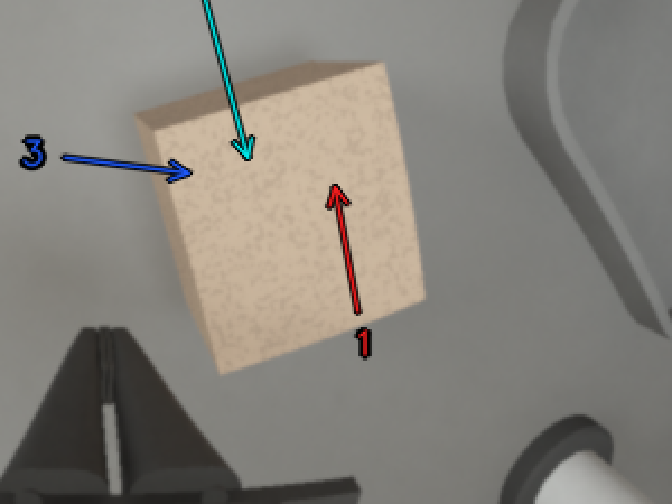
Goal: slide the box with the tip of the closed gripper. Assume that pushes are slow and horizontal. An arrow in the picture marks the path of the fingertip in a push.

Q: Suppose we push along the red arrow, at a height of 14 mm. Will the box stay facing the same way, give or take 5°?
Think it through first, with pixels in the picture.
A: The push goes from [357, 311] to [334, 187].
In the picture, it goes mostly up.
The center of mass is at [274, 201]. Projected to the push's height, it's at [258, 190].
The push's line passes right of the center of mass.
Pushing up, right of the center of mass, turns it counterclockwise.
Answer: No
